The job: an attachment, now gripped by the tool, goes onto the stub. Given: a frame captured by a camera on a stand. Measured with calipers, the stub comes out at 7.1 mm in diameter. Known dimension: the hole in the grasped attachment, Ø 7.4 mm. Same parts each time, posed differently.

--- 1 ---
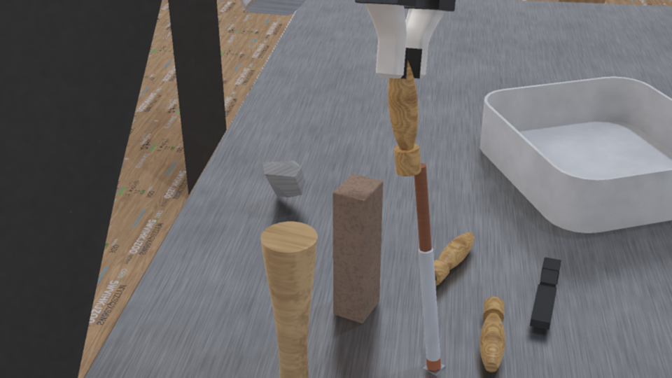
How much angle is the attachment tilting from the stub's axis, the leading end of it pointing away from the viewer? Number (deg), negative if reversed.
-1
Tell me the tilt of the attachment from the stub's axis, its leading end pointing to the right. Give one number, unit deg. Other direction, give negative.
0
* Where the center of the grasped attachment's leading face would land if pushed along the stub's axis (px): (408, 173)

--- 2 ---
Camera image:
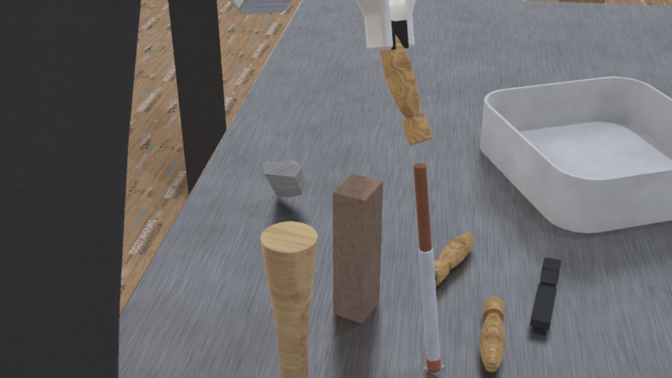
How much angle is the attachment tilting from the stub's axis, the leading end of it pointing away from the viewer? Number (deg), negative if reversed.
-24
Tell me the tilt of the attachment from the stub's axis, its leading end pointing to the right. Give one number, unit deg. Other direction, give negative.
14
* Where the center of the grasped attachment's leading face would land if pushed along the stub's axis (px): (422, 165)

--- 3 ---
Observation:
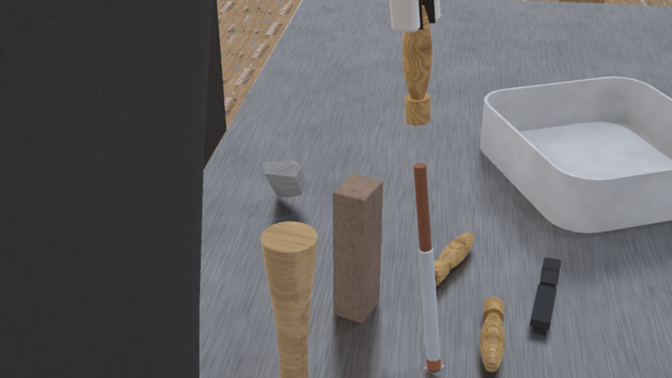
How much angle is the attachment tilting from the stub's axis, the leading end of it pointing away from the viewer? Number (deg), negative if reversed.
3
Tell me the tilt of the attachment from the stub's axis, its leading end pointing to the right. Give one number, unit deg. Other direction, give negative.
-3
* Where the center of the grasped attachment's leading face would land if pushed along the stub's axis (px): (420, 163)

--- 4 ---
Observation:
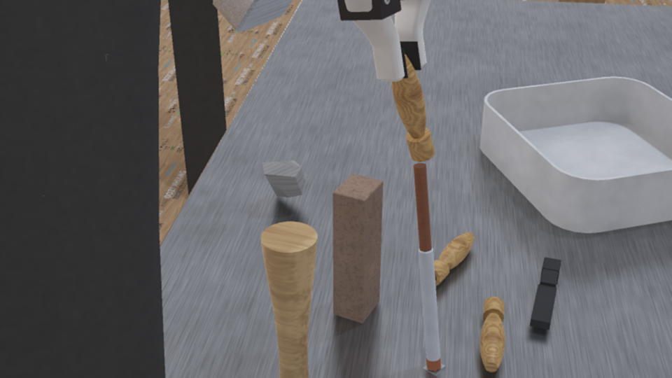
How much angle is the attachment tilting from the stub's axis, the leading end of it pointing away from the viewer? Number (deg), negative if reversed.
13
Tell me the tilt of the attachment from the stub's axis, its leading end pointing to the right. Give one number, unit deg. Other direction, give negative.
8
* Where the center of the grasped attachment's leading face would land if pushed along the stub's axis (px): (423, 161)

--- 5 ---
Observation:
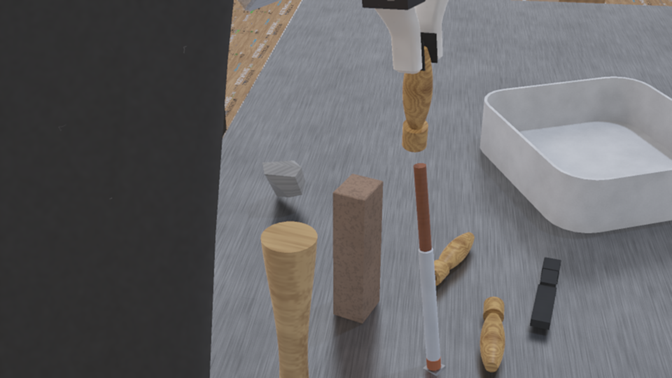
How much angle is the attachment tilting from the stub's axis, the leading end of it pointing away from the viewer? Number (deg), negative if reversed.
20
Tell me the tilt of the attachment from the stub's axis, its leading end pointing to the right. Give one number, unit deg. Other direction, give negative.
-6
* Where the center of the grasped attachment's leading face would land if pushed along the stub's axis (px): (415, 164)

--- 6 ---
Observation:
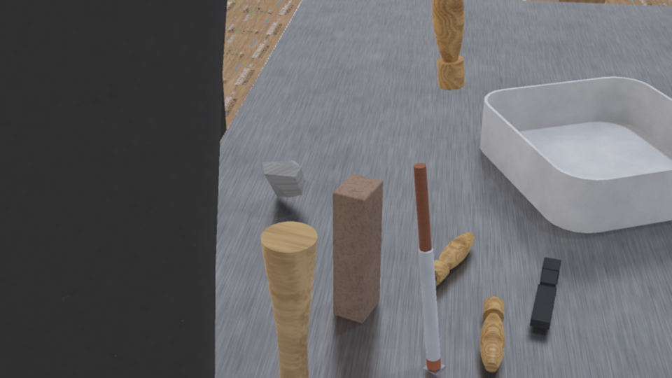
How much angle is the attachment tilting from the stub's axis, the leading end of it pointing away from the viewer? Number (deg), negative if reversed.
4
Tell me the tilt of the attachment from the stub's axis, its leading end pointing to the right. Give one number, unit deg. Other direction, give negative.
0
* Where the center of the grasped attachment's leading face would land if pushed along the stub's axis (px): (456, 170)

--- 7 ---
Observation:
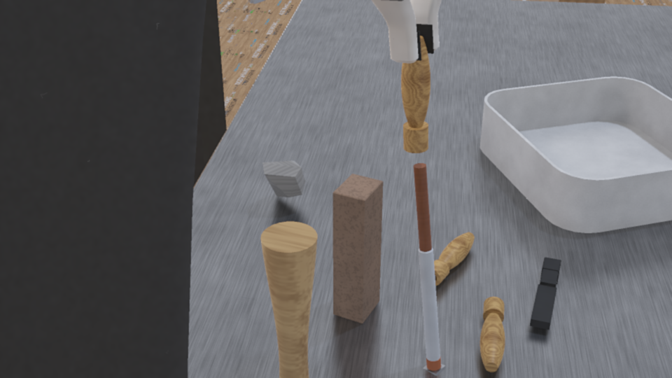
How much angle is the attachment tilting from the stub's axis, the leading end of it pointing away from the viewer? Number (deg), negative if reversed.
3
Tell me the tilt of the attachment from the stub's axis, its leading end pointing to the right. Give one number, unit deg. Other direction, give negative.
-4
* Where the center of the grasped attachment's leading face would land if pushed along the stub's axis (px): (417, 164)

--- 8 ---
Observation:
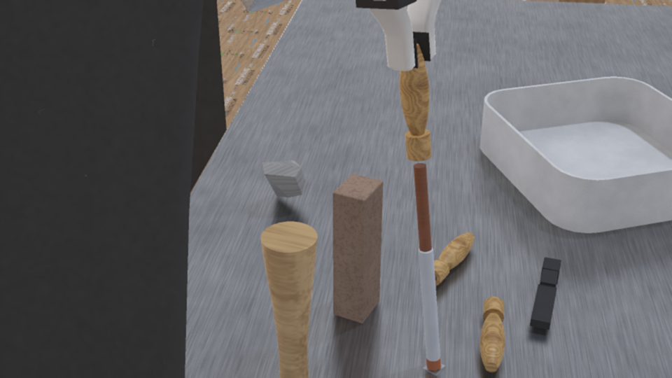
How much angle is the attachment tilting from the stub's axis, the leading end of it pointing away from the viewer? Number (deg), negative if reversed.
0
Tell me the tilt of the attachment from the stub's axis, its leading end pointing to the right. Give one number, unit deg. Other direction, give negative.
0
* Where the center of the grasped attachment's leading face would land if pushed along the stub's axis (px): (419, 165)
